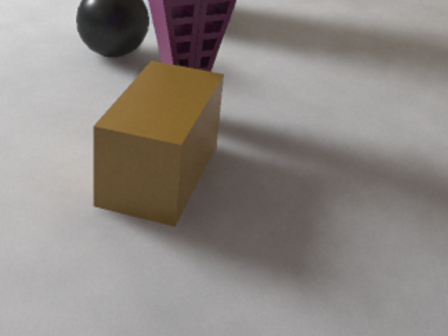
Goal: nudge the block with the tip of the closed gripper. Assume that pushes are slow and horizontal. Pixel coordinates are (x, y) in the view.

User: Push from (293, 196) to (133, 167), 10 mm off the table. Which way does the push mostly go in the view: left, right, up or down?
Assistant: left

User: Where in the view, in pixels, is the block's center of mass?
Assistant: (162, 136)

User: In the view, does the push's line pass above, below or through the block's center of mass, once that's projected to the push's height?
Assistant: Below it

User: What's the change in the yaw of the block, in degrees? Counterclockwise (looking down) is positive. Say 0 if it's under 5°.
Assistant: -51
